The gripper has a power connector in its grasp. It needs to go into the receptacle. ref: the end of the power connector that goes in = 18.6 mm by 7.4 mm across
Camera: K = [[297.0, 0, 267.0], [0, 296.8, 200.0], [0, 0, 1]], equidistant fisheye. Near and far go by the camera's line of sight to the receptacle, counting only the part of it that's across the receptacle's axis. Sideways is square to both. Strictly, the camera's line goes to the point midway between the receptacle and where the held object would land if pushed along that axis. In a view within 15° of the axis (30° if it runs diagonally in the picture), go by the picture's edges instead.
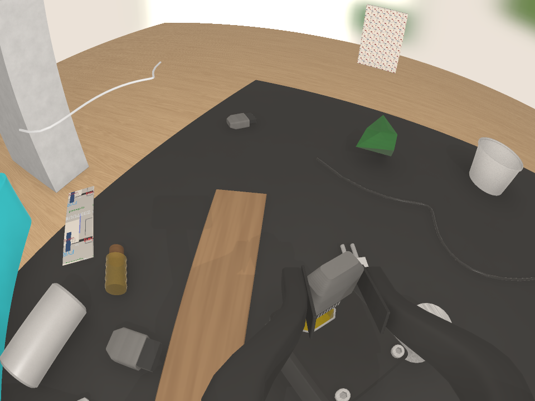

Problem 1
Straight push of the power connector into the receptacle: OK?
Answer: Yes. It's lined up and straight, so push it straight in.

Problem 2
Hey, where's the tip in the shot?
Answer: (322, 305)

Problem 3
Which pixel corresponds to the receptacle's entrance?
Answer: (317, 318)

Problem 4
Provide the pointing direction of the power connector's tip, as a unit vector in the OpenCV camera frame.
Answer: [-0.04, 0.72, 0.69]

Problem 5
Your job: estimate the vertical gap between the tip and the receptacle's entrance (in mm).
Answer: 13.2 mm

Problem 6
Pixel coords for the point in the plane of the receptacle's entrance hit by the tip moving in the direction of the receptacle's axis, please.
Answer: (317, 317)

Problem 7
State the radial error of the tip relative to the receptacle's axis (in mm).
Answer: 0.2 mm
